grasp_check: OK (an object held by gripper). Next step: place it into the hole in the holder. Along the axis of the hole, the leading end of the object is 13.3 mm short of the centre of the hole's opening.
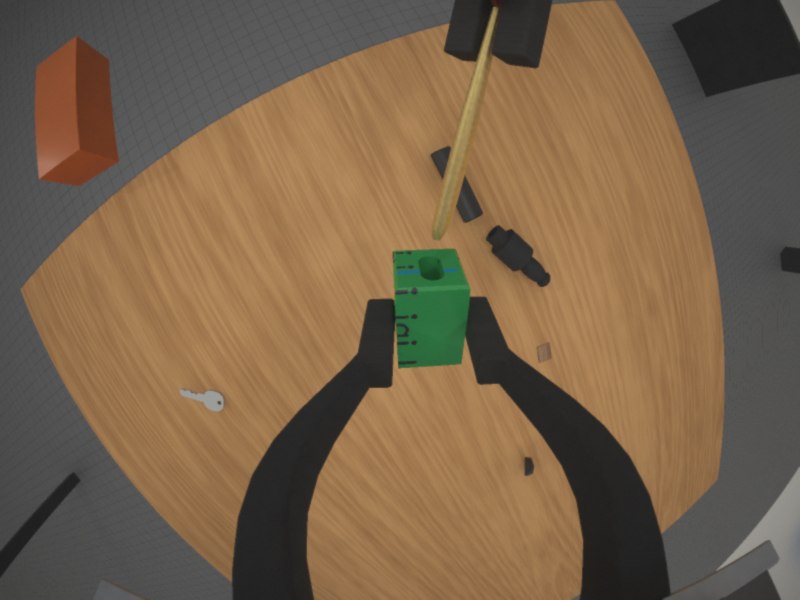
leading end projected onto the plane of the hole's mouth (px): (437, 271)
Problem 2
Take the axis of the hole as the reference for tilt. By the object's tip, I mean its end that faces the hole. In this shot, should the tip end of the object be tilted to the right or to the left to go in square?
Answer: It should be tilted to the right.
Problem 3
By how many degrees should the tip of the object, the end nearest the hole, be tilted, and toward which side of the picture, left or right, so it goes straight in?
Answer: 12° to the right
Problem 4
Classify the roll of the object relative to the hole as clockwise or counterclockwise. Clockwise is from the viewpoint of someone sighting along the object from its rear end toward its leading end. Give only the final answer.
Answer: clockwise
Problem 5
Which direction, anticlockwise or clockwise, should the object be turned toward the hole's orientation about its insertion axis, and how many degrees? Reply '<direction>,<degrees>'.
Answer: anticlockwise,24
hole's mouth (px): (431, 267)
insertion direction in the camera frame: [0.02, 0.80, 0.60]
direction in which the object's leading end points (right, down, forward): [-0.20, 0.80, 0.57]
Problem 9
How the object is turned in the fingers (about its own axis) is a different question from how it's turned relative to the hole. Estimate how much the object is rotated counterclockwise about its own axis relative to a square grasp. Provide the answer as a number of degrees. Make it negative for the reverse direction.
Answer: 26
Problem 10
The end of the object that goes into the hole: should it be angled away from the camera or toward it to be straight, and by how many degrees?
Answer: Away from the camera, 3°
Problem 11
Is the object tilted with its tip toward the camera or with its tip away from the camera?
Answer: It's tilted 3° with its tip toward the camera.
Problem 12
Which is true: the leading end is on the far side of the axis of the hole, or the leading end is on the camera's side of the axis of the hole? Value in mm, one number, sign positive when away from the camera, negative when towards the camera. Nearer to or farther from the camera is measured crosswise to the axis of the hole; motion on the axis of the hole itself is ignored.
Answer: -2.1
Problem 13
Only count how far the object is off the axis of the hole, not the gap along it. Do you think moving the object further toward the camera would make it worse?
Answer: Yes
